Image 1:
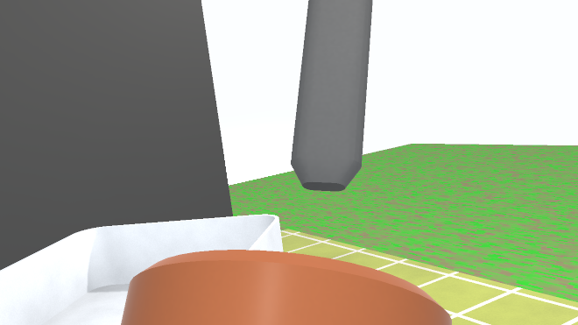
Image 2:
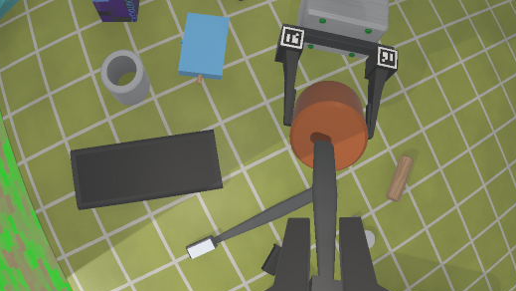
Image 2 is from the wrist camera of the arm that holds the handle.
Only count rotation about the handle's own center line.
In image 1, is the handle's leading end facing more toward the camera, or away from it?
Toward
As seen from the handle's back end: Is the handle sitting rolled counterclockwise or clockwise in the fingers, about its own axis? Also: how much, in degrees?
Clockwise, 17.7 degrees
